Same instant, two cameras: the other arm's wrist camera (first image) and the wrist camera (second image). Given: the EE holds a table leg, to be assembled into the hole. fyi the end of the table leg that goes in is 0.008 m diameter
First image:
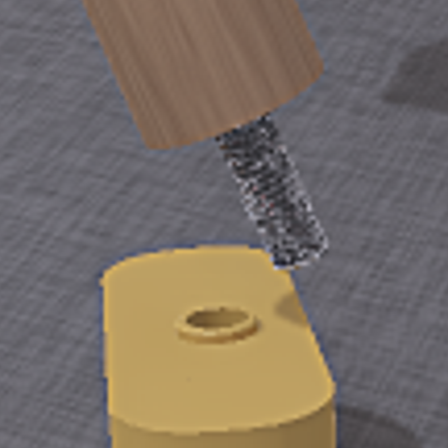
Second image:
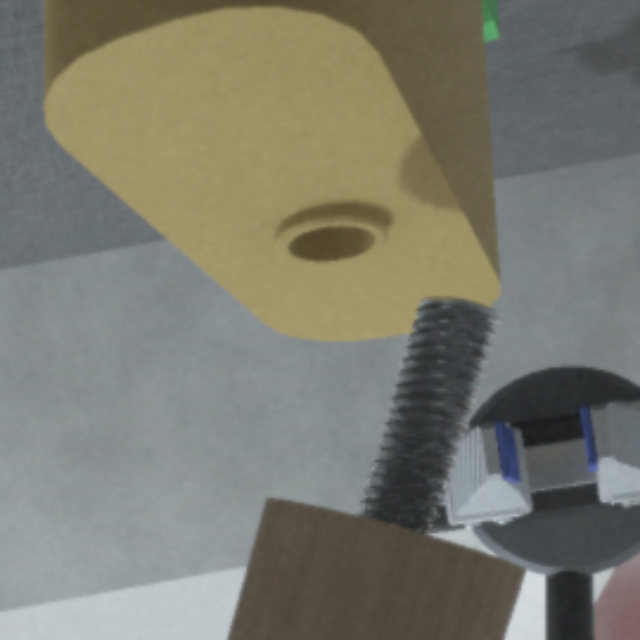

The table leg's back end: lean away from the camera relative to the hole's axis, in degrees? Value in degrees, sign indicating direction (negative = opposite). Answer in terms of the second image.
5

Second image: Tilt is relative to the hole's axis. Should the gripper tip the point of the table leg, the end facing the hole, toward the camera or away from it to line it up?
Away from it

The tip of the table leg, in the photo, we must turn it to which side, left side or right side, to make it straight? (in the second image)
left

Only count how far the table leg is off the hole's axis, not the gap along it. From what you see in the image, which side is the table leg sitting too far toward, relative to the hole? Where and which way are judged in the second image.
The right

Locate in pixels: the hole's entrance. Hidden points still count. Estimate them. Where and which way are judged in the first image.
(216, 318)

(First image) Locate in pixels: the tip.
(301, 257)

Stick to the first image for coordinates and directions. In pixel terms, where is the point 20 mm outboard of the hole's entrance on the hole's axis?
(206, 174)

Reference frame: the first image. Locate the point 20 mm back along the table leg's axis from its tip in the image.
(241, 121)

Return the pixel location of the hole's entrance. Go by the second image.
(331, 244)

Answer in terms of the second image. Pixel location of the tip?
(460, 308)

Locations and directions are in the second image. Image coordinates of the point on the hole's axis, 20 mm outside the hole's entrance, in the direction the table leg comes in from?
(339, 437)

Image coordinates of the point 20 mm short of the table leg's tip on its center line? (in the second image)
(400, 508)

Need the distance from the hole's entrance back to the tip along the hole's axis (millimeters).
8

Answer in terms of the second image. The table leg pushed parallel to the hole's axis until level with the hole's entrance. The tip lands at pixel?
(455, 228)

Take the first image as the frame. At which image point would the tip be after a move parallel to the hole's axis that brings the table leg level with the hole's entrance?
(304, 316)

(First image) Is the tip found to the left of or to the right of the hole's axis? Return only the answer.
right
